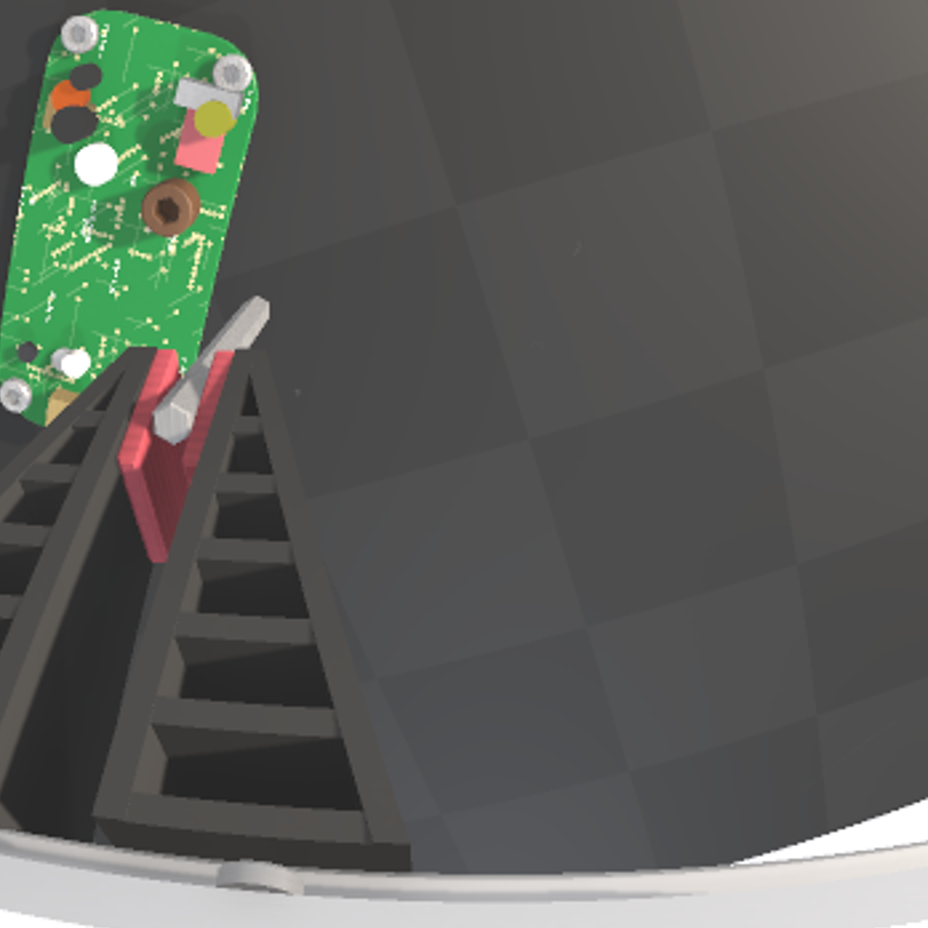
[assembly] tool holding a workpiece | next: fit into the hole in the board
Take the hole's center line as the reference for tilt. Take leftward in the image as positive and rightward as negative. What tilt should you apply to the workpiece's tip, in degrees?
-2°
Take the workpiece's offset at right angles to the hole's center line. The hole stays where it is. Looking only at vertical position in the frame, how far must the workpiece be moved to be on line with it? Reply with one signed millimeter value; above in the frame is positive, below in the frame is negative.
+10 mm
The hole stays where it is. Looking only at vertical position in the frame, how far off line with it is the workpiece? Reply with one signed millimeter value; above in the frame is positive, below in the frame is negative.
-10 mm
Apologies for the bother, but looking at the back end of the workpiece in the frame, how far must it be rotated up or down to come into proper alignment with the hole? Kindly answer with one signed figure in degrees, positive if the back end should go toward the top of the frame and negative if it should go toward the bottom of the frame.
-7°
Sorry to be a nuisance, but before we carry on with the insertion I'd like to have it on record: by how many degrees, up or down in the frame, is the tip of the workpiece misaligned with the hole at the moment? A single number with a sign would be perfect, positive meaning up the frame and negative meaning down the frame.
-7°
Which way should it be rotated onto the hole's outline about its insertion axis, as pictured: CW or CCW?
CW
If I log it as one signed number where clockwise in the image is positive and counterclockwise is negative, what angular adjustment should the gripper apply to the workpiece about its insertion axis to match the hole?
16°
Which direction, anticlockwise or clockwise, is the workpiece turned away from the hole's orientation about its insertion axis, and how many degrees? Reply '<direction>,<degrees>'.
anticlockwise,16
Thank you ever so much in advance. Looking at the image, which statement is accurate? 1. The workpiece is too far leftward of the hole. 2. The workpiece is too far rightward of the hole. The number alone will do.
2
